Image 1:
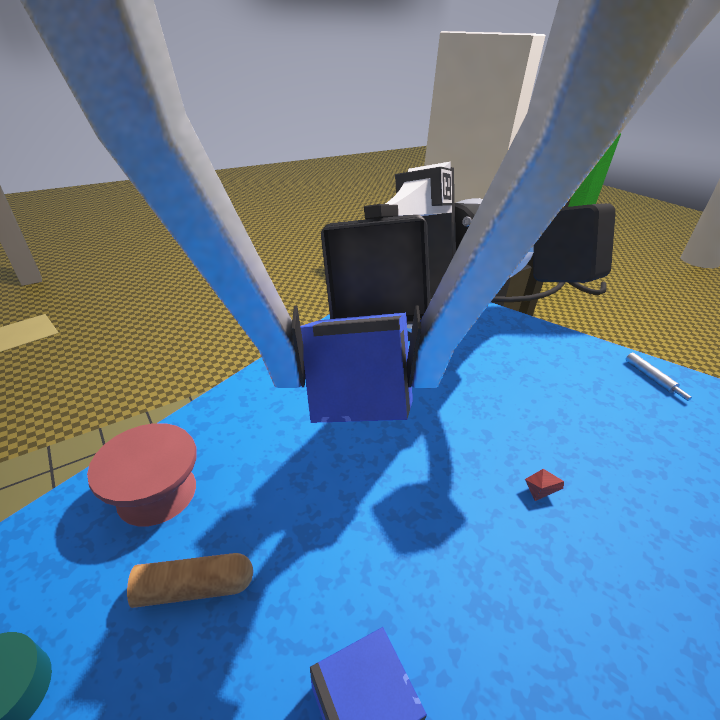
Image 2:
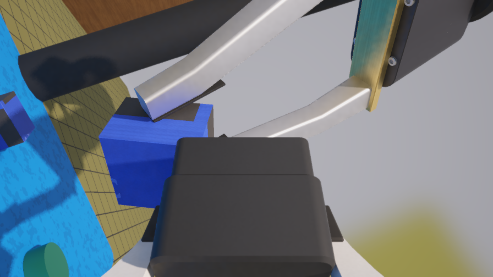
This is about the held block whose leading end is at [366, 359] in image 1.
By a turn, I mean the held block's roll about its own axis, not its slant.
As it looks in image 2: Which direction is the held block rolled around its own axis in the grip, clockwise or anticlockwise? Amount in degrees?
6 degrees clockwise

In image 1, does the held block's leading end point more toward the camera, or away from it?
Away

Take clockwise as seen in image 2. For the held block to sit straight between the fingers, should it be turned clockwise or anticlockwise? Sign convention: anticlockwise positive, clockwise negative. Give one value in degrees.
6
